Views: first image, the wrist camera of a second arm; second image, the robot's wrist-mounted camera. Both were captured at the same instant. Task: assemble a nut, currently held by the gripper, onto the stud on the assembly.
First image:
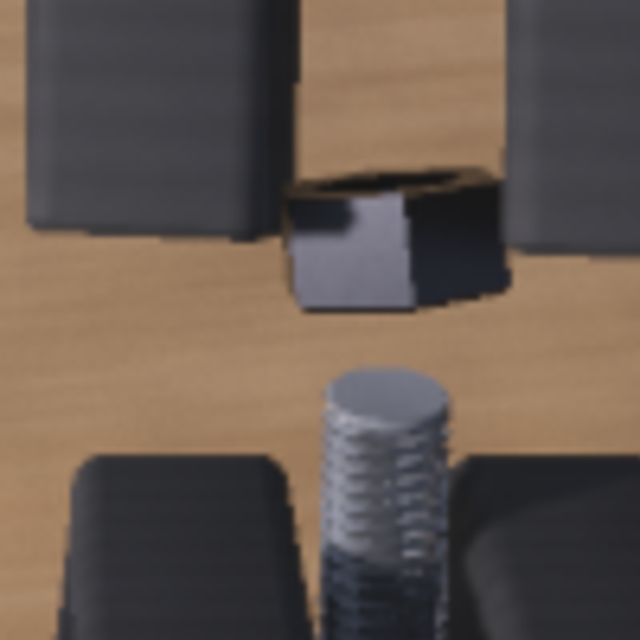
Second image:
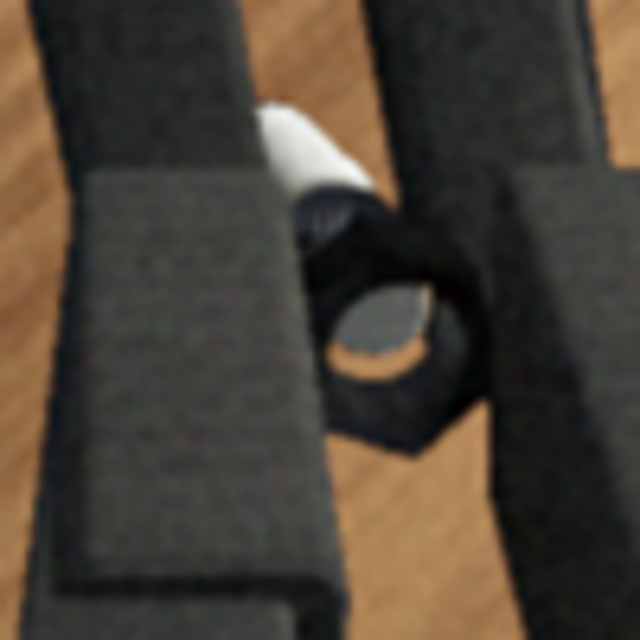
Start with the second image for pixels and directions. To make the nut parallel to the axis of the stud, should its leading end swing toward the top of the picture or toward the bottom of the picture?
down

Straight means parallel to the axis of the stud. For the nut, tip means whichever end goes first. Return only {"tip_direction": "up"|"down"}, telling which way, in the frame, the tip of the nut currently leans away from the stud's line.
{"tip_direction": "up"}

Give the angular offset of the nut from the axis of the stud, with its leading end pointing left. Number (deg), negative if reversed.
8

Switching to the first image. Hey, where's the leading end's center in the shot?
[397, 294]

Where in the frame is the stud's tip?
[387, 393]

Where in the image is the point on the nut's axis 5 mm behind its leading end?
[387, 184]

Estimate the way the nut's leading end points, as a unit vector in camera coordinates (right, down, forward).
[0.09, 1.00, -0.04]

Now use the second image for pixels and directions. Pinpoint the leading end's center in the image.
[374, 313]

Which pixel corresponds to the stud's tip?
[372, 299]

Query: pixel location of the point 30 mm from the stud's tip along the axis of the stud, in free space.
[431, 385]

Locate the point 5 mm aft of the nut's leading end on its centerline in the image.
[397, 353]

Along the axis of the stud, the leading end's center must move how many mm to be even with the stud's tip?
4.9 mm

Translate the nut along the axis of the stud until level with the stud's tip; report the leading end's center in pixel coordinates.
[367, 302]

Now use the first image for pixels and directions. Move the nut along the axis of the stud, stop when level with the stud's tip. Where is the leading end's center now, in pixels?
[394, 392]
